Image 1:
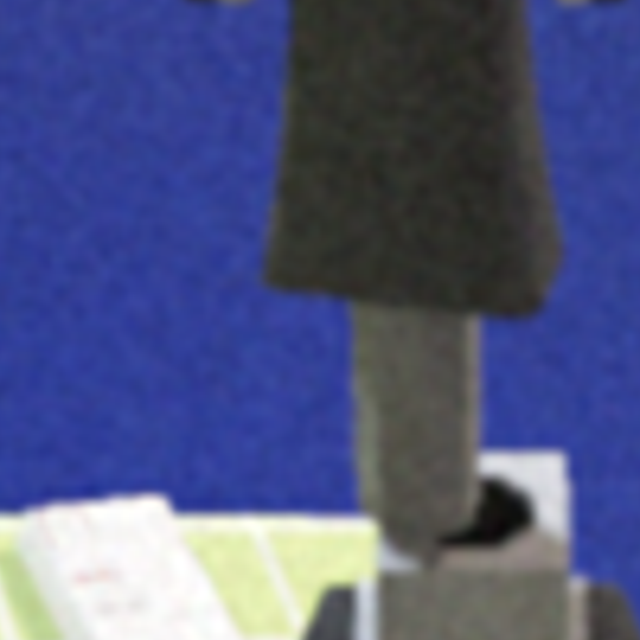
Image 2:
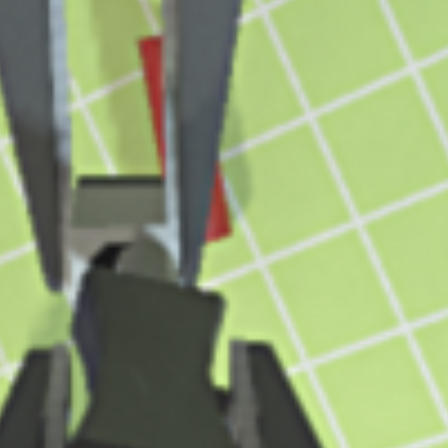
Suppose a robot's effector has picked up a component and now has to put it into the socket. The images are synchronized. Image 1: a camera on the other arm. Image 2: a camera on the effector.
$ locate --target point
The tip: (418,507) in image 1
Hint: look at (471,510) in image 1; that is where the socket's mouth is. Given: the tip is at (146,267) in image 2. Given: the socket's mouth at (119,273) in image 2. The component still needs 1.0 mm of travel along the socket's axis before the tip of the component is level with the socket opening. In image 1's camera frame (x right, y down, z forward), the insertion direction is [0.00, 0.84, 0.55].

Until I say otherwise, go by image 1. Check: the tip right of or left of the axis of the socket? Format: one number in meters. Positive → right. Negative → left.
-0.0032

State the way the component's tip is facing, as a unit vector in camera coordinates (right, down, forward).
[0.00, 0.84, 0.55]

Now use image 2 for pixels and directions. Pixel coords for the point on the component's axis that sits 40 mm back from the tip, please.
(150,409)

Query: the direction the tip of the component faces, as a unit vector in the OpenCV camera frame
[-0.04, -0.30, 0.95]

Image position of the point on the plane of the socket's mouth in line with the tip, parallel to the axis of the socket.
(146,264)

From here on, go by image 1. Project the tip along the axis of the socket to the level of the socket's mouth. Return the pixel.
(419,520)

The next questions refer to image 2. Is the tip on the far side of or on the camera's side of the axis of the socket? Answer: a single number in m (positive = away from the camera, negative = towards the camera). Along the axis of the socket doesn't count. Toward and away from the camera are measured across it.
-0.0012

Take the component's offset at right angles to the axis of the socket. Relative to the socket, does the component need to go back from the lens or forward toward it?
Back from the lens, 1.2 mm.
